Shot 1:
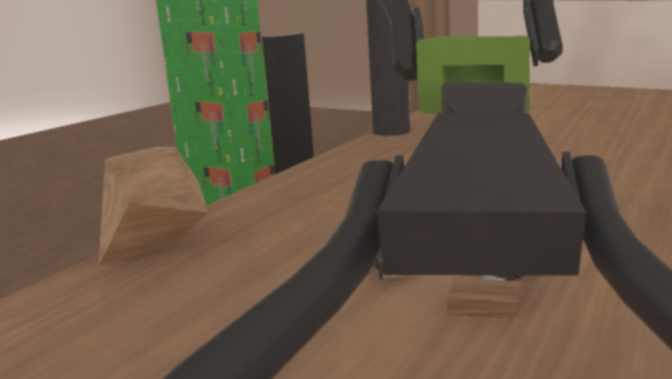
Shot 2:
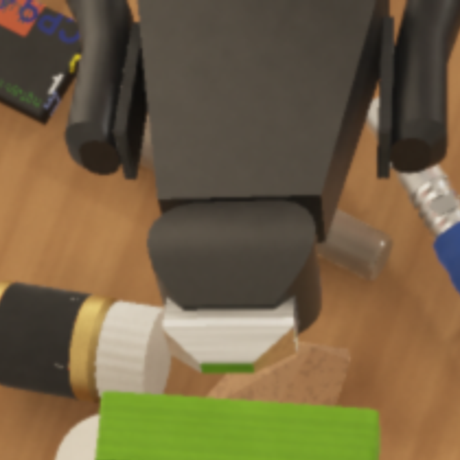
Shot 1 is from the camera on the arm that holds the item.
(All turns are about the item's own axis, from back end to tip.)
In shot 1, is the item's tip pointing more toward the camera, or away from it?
away
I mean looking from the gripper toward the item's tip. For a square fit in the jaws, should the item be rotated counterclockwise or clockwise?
counterclockwise
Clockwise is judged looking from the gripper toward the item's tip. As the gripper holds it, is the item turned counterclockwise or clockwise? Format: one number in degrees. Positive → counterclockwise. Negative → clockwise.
-2
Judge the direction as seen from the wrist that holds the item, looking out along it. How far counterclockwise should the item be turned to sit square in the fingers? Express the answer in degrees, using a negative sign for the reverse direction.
2
